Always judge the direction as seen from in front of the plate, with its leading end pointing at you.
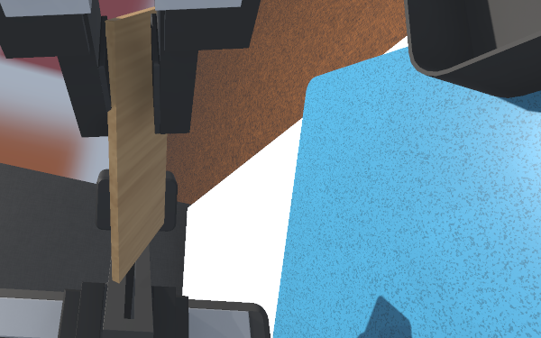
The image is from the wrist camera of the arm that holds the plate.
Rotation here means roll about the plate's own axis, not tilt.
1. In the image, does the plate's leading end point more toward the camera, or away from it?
Away
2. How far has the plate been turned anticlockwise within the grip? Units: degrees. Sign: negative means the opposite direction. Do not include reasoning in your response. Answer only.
29
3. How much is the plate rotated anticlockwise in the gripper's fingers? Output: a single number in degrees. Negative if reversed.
29
